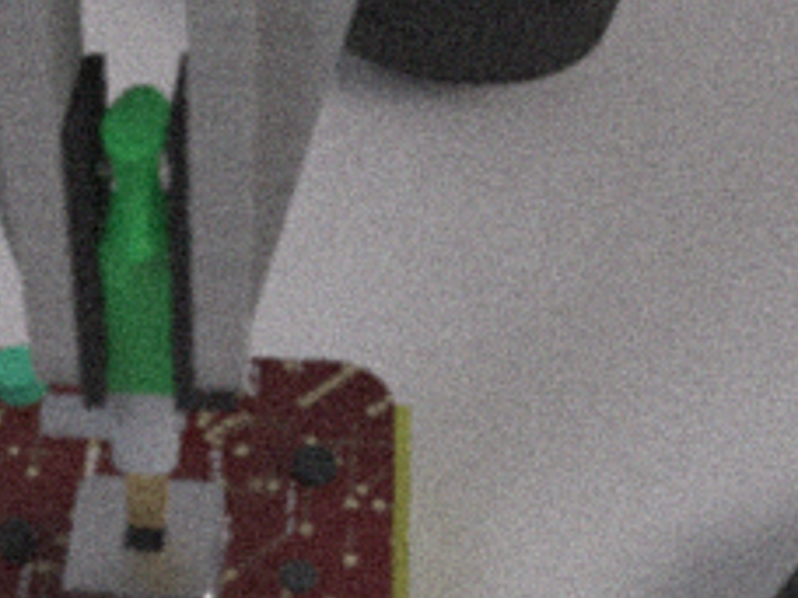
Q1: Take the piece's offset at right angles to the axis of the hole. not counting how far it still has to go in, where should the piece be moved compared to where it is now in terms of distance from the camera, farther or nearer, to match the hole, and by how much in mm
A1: nearer, 1.0 mm

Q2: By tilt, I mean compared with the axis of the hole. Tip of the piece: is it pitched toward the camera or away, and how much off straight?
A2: Toward, 3°

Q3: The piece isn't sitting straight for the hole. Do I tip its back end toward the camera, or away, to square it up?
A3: Toward

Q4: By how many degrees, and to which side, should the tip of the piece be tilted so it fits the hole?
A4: 3° to the right

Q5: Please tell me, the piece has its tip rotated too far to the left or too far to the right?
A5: Too far to the left.

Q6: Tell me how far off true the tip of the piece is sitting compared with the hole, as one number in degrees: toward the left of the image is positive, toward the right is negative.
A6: 3°
